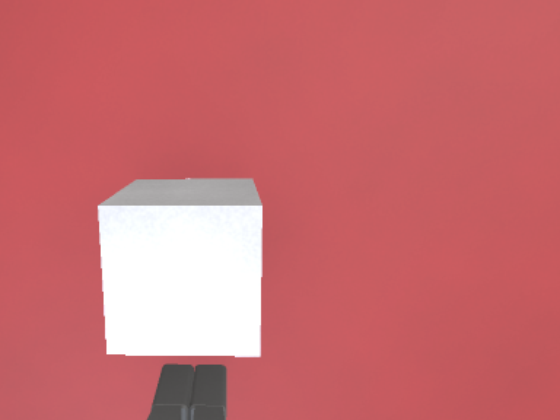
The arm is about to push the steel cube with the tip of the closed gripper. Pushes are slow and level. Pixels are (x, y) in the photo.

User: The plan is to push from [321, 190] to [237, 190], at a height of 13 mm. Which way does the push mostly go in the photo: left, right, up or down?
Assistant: left

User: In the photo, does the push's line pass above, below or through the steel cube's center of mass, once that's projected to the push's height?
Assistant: Above it

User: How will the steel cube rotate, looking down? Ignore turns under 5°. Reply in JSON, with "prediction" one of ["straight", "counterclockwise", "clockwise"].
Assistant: {"prediction": "counterclockwise"}
